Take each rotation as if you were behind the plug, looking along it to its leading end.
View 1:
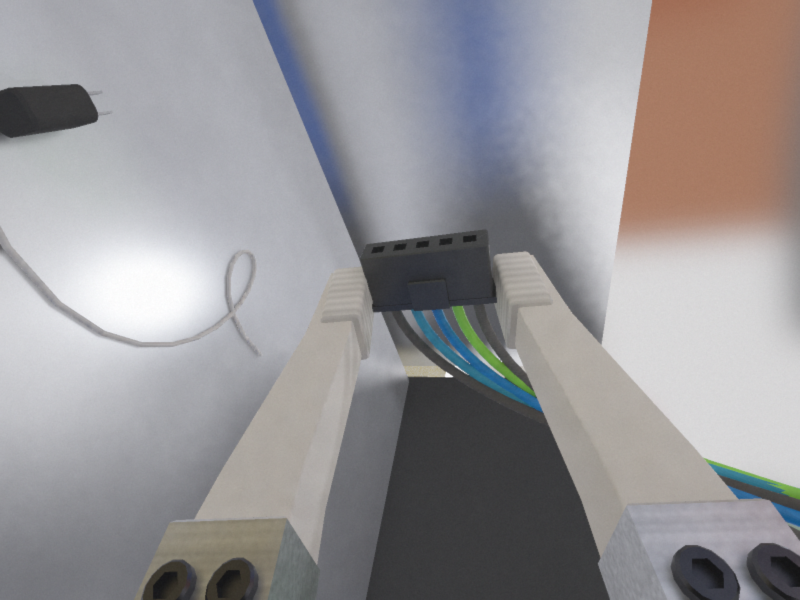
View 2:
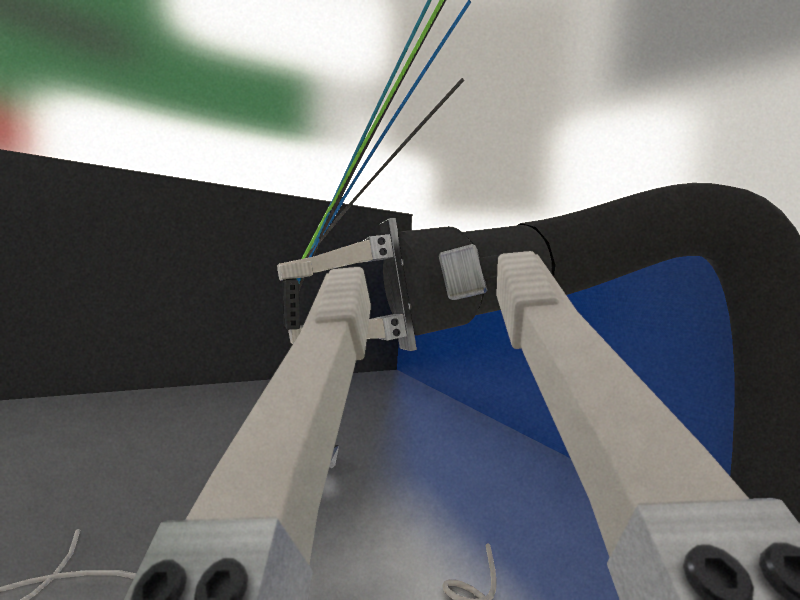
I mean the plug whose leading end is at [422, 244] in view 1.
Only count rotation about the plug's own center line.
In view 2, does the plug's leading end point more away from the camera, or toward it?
Toward
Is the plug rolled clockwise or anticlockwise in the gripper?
Anticlockwise
